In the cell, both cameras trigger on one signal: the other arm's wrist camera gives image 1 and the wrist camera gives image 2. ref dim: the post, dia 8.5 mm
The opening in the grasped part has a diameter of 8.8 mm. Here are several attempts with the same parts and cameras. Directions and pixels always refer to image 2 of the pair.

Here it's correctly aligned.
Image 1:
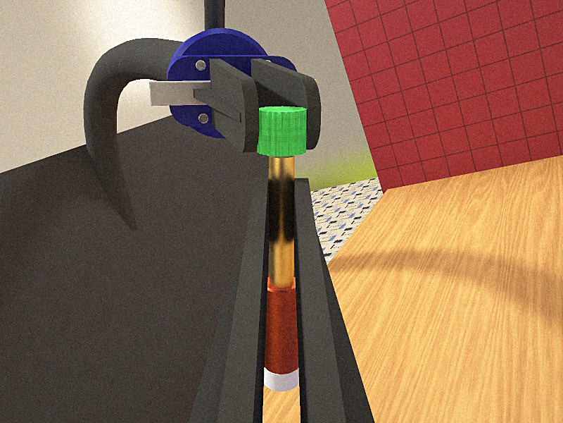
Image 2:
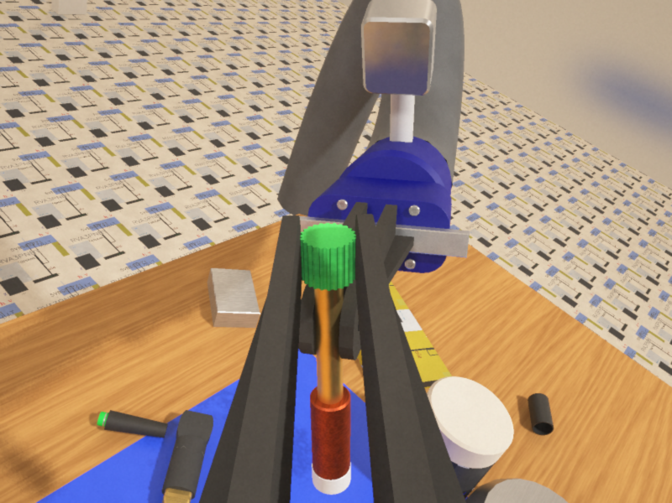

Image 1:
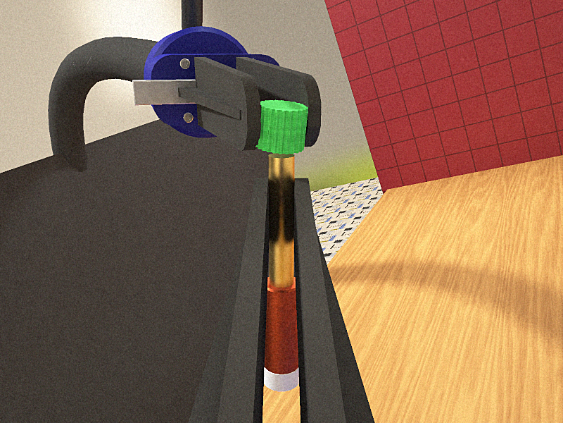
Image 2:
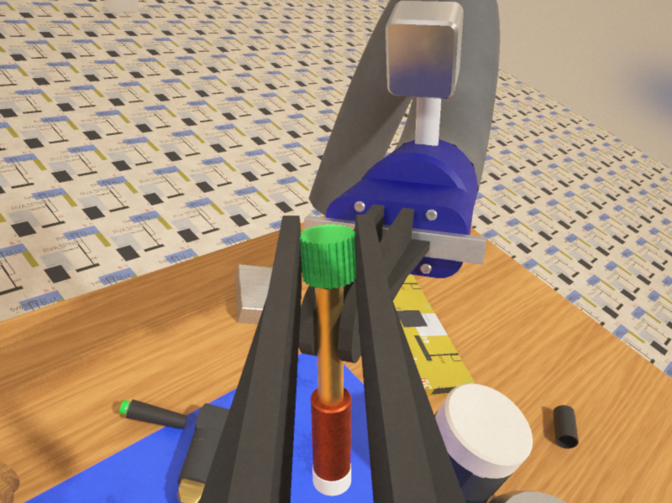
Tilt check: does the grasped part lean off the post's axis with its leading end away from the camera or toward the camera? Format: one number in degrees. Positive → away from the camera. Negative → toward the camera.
-7

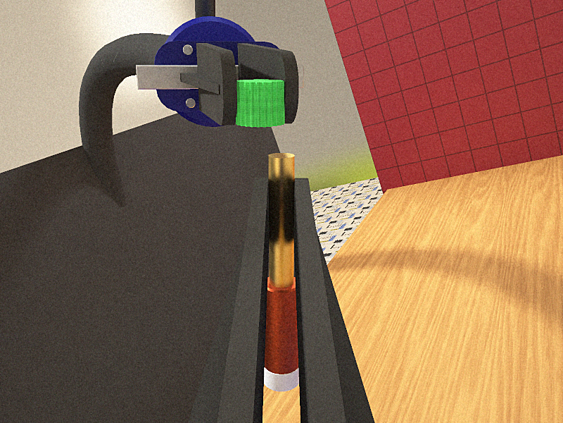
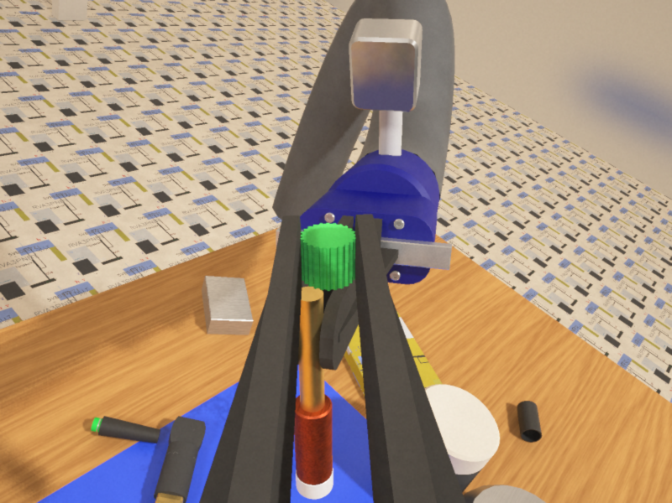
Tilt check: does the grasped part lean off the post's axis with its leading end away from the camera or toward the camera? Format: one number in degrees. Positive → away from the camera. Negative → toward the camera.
0
